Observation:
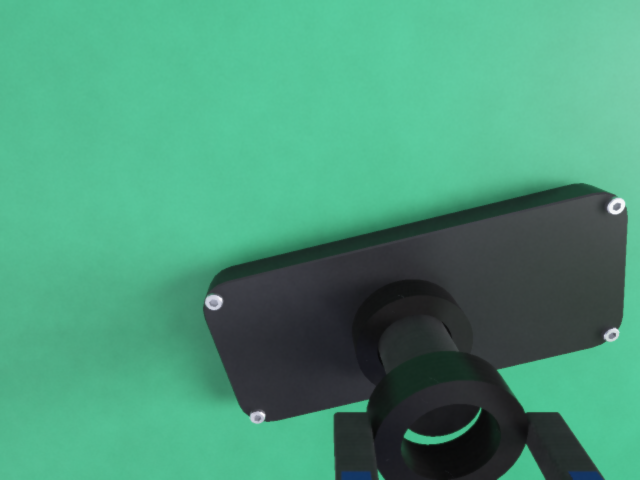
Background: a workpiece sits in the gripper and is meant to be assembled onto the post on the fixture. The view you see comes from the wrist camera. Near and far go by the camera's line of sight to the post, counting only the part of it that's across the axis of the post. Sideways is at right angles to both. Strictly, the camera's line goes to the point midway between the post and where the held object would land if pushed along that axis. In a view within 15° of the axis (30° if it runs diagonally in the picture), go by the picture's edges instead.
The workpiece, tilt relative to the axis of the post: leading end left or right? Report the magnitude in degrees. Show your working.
Leading end at (436, 409)
10 mm back along its center line: (449, 439)
If it were straight, that would be at (449, 439)
The difference has a component of 0.0 px left
At about 4.06 px/mm, that's 0.0 / 4.06 = 0.0 mm
Its rear end leans asin(0.0 / 10) = 0° that way
Final answer: 0 degrees
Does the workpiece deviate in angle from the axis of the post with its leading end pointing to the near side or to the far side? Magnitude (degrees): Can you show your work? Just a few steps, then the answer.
Leading end at (436, 409)
10 mm back along its center line: (449, 439)
If it were straight, that would be at (449, 439)
The difference has a component of 0.1 px to the far side
At about 2.95 px/mm, that's 0.1 / 2.95 = 0.0 mm
Its rear end leans asin(0.0 / 10) = 0° that way
Final answer: 0 degrees
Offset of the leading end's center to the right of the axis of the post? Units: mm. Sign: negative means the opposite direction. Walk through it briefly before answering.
Leading end at (436, 409), post at (440, 404)
Gap along the axis ≈ 1.3 mm
Pushed straight on, it lands at (435, 406)
Its miss has a component of 5.7 px left
Scale that way ≈ 3.71 px/mm
Offset = 5.7 / 3.71 = 1.5 mm
Final answer: -1.5
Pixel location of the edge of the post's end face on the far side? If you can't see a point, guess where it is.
(453, 433)
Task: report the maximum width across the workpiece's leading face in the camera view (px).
144
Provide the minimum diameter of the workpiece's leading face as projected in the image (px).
108
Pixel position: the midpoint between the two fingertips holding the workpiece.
(445, 422)
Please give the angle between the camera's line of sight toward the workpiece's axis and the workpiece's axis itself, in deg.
47
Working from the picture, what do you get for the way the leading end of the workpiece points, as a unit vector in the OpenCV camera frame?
[-0.07, -0.38, 0.92]
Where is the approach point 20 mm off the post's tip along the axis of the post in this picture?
(468, 467)
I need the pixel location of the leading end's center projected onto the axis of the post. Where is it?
(442, 407)
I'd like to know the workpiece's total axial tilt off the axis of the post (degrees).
0
